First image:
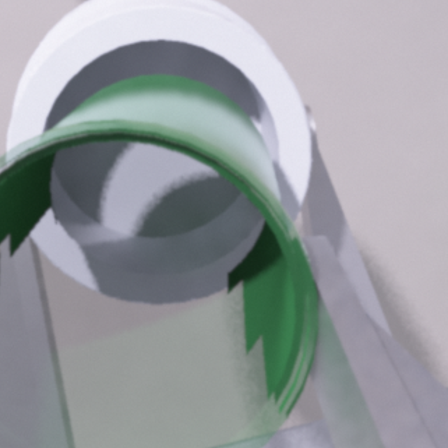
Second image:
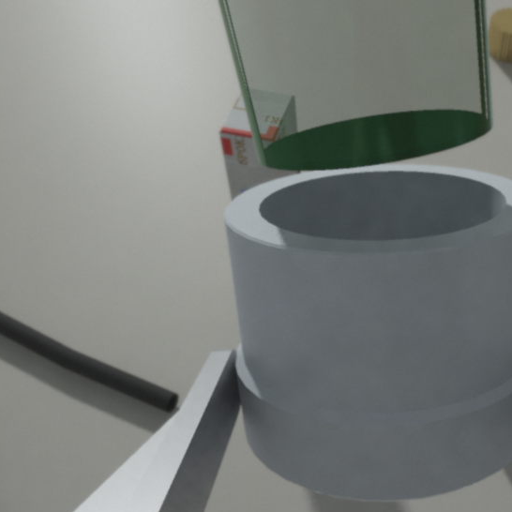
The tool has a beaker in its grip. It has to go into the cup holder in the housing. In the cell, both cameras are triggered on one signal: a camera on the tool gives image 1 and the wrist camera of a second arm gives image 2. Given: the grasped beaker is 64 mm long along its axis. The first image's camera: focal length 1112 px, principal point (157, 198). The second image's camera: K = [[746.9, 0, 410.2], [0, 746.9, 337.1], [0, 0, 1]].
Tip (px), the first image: (159, 189)
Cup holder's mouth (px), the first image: (159, 160)
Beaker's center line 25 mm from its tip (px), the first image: (147, 228)
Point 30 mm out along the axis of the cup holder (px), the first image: (168, 199)
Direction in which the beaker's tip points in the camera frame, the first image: [0.08, -0.24, 0.97]
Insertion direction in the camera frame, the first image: [-0.04, -0.23, 0.97]
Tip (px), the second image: (375, 139)
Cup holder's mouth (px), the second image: (383, 200)
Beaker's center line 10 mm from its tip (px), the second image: (365, 76)
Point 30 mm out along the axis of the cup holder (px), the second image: (376, 14)
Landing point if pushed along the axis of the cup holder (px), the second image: (378, 204)
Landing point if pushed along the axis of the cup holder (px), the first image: (157, 175)
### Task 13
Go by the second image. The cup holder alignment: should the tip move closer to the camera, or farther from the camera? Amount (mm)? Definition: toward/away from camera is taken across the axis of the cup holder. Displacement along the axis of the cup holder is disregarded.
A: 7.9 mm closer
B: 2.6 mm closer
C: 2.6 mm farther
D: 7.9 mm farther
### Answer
C
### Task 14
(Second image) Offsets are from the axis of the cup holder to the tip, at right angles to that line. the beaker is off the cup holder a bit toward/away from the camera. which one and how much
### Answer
toward, 2.6 mm
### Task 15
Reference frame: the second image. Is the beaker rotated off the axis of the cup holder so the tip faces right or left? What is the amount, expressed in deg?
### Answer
6.6° right
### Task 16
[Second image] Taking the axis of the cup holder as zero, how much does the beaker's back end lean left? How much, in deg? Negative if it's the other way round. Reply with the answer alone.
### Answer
6.6
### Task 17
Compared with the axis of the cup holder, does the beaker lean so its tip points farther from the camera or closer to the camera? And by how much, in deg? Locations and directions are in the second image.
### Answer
0.8° closer
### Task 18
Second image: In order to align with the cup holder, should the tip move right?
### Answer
Yes
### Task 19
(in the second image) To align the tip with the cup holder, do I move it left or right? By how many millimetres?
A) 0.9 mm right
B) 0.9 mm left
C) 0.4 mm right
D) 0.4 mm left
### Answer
A
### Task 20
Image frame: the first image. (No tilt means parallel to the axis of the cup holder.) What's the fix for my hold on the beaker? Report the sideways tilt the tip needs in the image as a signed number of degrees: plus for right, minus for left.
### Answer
-6.7°
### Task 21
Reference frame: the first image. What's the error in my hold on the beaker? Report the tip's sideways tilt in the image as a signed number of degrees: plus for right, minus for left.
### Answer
6.7°
